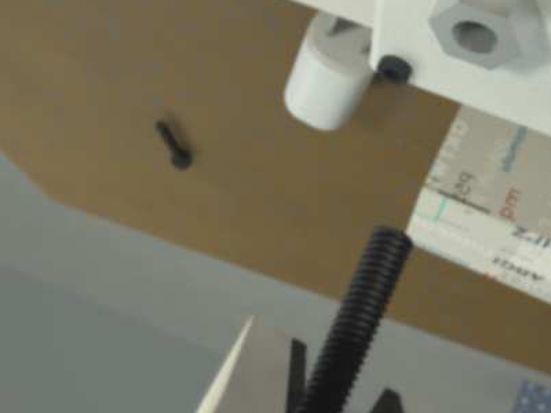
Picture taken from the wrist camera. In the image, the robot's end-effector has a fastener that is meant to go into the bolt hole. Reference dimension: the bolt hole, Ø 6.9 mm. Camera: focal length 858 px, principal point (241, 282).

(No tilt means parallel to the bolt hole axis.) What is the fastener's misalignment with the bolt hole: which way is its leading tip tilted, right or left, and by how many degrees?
Left, 2 degrees
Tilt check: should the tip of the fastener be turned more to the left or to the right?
right
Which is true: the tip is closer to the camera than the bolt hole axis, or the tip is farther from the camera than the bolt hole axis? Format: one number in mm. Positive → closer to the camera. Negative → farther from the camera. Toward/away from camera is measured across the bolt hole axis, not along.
-0.5
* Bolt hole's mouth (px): (475, 37)
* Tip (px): (393, 236)
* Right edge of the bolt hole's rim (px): (497, 47)
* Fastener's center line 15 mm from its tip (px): (351, 336)
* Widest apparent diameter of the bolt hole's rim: 49 px
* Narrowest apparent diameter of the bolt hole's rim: 30 px
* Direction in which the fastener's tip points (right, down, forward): [0.41, -0.87, 0.27]
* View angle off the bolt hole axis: 55 deg
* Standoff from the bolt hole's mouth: 32.3 mm
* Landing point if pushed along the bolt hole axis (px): (484, 44)
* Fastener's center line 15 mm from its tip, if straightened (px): (347, 334)
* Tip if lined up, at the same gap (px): (383, 229)
